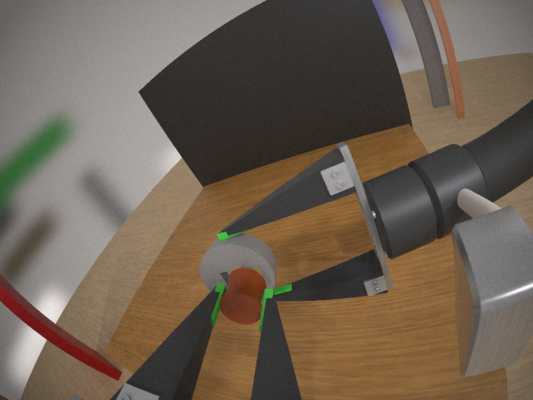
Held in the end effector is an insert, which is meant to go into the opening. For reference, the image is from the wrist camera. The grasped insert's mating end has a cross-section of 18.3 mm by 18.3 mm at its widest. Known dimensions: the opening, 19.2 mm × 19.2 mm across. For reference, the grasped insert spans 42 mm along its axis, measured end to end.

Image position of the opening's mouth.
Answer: (234, 279)
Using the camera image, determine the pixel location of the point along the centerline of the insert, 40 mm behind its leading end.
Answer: (241, 307)
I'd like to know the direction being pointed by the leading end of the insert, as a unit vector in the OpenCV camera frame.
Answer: [0.07, -0.33, 0.94]
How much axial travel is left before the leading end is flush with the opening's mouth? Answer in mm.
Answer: 3 mm
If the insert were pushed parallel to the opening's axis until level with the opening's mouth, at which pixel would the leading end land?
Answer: (250, 269)
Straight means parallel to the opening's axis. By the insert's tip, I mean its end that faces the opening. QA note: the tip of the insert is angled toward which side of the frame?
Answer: Left
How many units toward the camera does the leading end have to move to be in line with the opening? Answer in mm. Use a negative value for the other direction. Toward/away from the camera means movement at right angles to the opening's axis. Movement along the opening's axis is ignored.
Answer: -16
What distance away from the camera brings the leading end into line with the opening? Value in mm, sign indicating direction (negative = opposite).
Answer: 16
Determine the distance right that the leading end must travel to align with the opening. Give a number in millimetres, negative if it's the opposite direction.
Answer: -10
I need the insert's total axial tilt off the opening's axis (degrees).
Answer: 2.7°
